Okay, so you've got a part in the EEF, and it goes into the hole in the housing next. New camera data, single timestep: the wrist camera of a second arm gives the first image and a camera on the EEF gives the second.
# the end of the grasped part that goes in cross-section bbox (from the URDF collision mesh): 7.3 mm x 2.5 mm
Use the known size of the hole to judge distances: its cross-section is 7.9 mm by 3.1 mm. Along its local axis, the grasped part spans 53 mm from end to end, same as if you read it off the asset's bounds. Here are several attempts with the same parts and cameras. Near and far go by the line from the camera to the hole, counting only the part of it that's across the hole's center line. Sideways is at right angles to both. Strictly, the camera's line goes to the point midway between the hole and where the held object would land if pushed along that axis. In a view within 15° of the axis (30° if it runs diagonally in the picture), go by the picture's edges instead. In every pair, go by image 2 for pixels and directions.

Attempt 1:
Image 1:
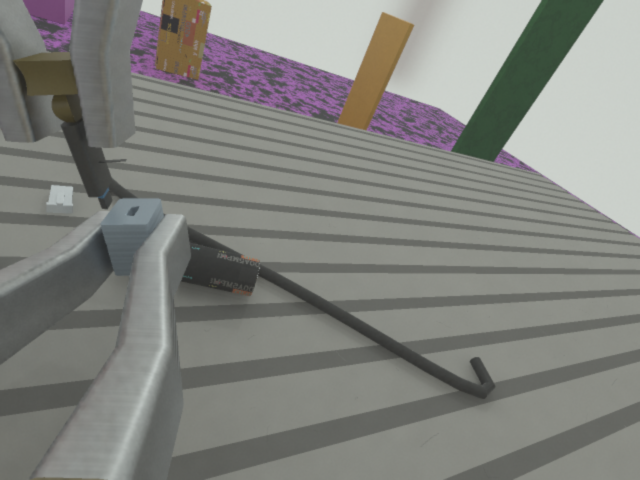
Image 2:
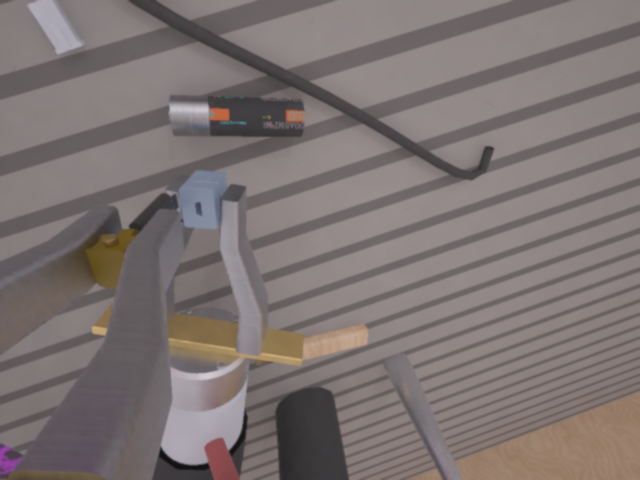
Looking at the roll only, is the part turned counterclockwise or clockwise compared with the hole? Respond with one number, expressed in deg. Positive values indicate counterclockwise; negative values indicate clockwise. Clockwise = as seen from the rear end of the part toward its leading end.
4
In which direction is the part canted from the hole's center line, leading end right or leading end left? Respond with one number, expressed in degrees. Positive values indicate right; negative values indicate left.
1
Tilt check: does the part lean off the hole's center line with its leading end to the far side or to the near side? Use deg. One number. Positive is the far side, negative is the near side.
-4
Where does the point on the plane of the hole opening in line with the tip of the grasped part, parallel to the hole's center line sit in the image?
(175, 200)
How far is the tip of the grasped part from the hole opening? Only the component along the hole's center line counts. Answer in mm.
0.3 mm

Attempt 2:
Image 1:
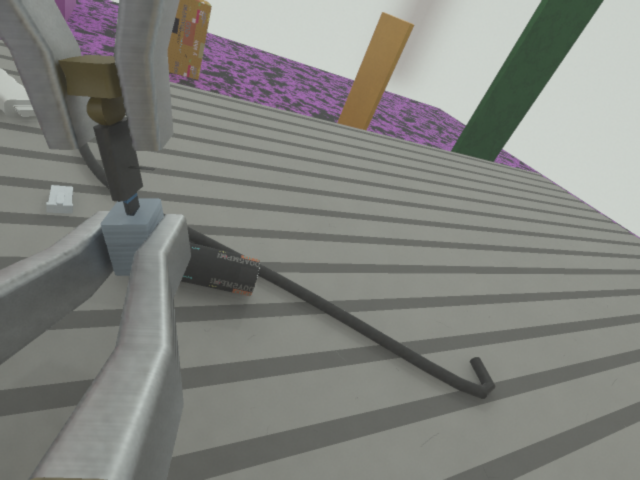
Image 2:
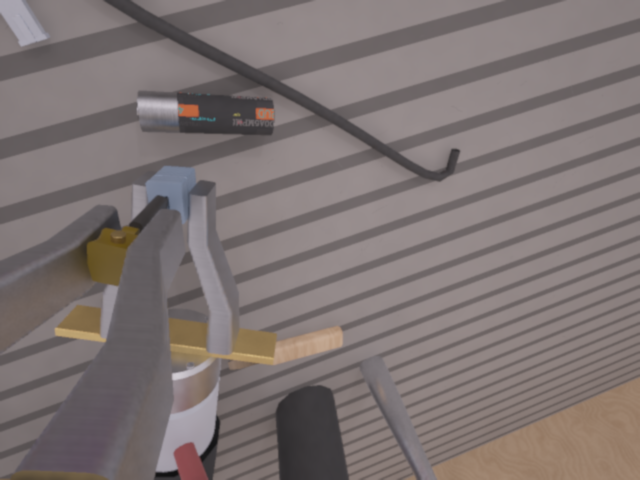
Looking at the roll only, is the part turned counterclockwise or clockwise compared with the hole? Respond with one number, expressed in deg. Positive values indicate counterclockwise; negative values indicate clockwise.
-12
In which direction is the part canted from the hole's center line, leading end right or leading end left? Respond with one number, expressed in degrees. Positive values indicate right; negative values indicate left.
0
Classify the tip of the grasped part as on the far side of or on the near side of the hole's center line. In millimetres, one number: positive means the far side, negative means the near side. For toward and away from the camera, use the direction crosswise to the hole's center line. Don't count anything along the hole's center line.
-0.1
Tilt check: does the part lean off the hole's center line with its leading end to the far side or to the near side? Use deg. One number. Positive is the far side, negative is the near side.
0
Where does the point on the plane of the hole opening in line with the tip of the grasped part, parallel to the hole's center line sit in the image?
(165, 203)
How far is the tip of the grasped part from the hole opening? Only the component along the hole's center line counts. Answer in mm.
0.1 mm

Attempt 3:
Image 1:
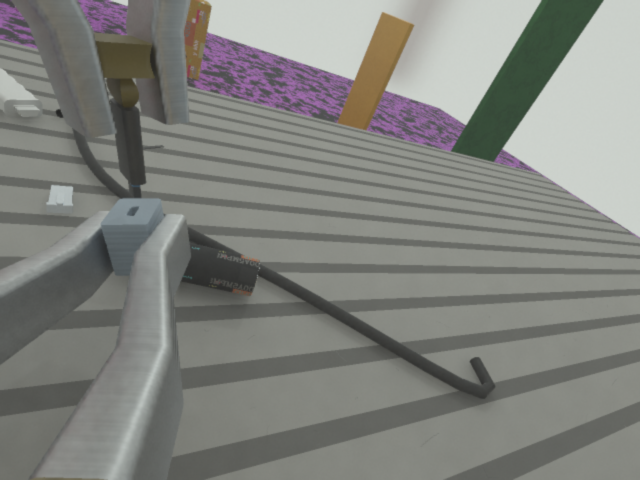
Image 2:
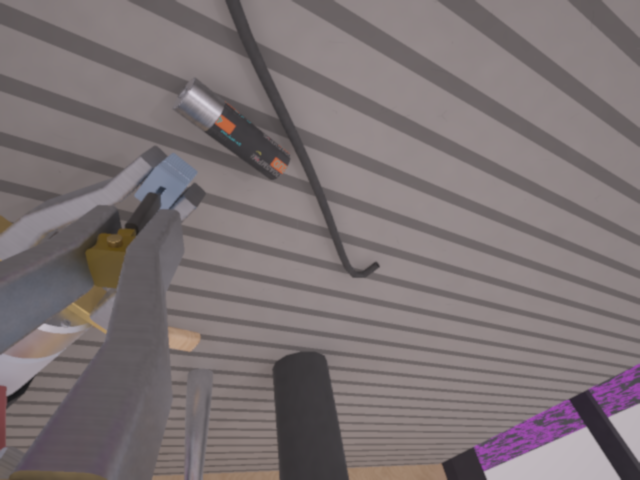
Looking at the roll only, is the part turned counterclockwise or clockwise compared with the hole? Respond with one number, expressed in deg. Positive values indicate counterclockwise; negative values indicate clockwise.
34
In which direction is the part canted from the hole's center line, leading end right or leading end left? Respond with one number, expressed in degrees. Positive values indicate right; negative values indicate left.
-5
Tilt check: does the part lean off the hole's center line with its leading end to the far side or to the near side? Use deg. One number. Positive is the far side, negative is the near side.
-1
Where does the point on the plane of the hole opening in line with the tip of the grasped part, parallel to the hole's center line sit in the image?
(163, 193)
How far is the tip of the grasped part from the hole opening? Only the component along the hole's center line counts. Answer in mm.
6.5 mm

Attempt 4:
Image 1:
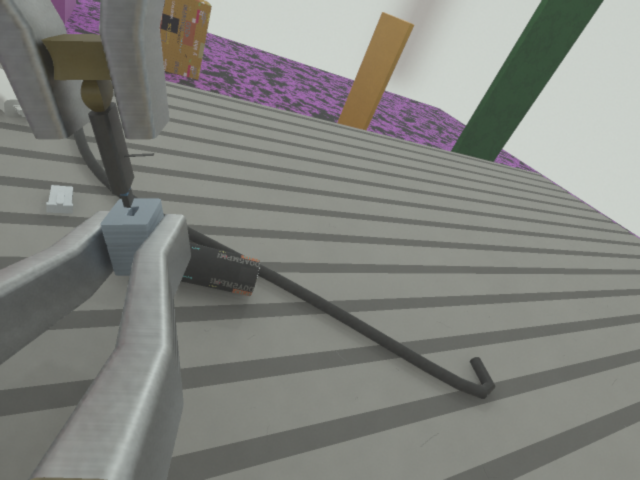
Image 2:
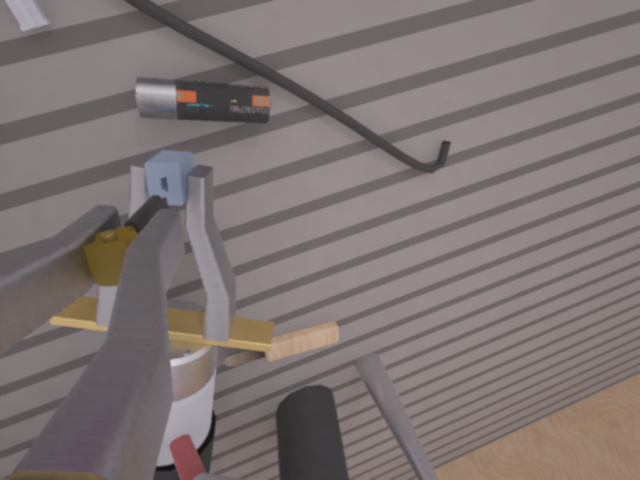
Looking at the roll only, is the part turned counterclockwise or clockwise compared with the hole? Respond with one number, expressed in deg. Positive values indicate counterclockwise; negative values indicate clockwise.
7
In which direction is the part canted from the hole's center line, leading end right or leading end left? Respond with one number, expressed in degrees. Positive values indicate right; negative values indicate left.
1
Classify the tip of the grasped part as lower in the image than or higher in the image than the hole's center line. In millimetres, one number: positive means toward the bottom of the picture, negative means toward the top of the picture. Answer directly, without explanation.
7.2
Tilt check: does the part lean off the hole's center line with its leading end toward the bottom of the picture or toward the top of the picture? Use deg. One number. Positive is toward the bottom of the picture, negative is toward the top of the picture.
-2
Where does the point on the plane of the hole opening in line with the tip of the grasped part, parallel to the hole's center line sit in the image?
(170, 198)
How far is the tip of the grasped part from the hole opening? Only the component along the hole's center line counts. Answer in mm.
6.7 mm

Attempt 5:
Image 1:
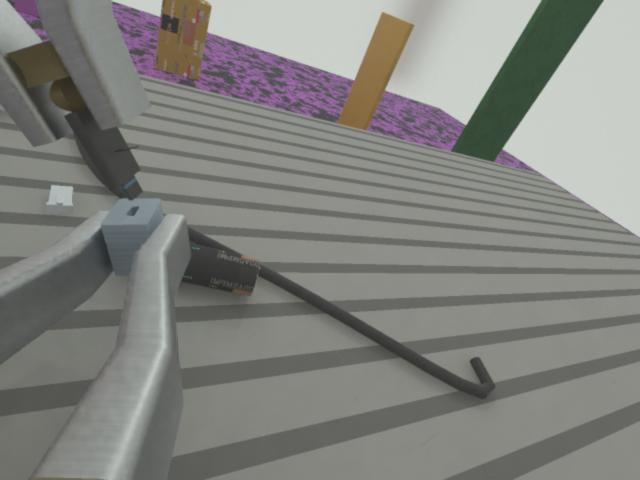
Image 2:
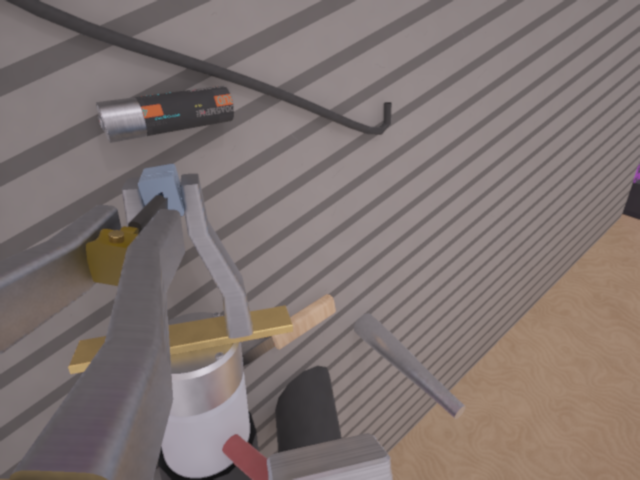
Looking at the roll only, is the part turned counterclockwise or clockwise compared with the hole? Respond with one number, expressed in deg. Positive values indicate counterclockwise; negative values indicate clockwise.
-18
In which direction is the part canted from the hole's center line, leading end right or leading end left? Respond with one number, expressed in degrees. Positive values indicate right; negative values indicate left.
15
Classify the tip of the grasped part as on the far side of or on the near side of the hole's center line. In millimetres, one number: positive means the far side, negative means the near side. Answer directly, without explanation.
-1.0
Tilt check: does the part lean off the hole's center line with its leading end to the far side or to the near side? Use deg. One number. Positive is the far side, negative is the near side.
-8
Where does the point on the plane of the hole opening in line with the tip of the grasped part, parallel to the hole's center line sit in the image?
(166, 198)
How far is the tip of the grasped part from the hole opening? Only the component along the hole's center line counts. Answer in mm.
6.2 mm
